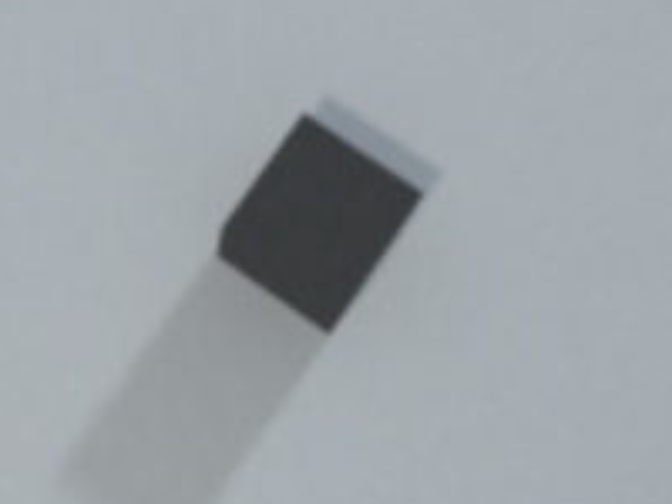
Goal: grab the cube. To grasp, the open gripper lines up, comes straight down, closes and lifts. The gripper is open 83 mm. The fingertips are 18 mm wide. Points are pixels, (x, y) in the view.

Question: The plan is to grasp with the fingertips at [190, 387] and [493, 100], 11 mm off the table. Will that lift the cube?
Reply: Yes
